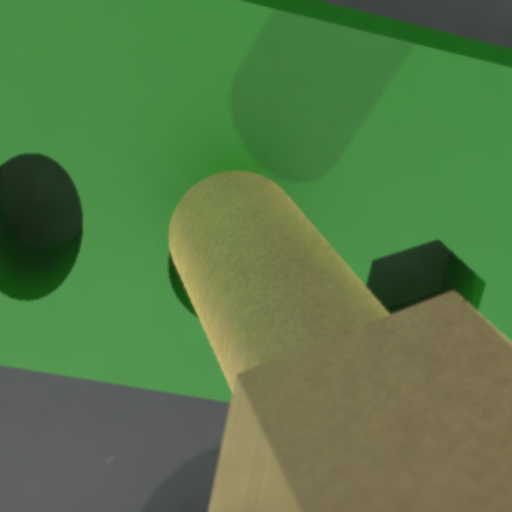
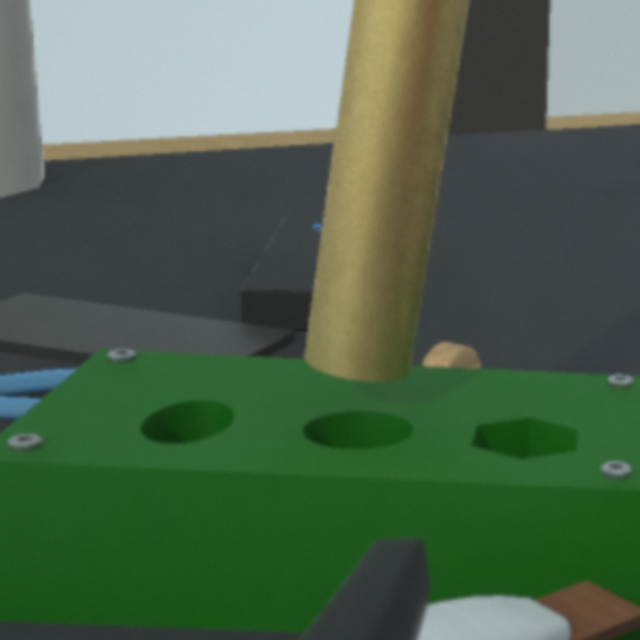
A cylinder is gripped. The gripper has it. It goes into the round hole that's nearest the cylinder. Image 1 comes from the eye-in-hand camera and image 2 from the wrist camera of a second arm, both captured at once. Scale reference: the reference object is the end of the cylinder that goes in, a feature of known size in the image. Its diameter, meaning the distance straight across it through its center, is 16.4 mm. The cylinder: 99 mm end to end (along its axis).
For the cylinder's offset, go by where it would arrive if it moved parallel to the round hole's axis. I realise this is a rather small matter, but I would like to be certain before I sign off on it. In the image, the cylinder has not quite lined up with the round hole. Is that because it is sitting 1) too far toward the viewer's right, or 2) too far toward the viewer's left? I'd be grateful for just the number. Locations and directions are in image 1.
1
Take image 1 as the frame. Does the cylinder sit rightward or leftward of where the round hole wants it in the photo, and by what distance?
Rightward, 0.7 mm
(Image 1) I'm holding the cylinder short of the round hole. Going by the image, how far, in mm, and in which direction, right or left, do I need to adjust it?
0.7 mm, left
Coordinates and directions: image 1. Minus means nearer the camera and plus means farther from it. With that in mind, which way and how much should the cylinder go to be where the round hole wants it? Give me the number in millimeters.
+6.8 mm
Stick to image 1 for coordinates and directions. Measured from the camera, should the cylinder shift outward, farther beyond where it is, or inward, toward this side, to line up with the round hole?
Outward
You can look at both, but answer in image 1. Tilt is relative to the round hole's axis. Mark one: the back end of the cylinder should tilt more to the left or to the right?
left
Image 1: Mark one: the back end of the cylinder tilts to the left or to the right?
right
